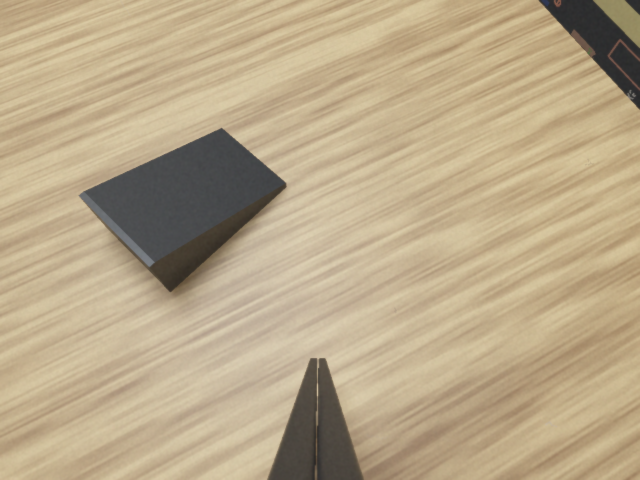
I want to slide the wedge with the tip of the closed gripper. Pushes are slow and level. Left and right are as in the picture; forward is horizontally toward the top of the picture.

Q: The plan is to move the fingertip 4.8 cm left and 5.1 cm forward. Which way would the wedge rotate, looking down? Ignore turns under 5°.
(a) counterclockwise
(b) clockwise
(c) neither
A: b

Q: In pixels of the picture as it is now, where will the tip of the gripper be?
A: (166, 212)
